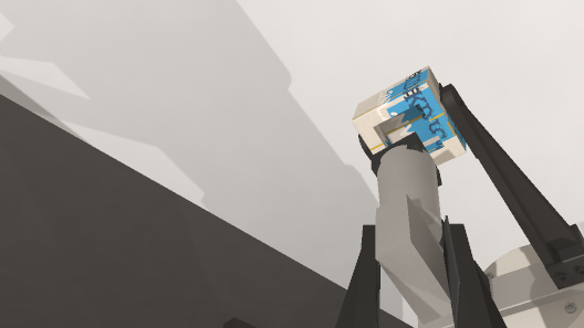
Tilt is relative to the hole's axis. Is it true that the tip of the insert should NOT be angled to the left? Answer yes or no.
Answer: yes
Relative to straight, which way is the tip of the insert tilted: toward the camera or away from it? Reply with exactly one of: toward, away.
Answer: away
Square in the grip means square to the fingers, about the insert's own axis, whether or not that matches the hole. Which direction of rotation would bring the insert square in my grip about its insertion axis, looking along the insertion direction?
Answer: Clockwise
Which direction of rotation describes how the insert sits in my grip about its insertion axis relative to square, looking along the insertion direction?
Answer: Counterclockwise
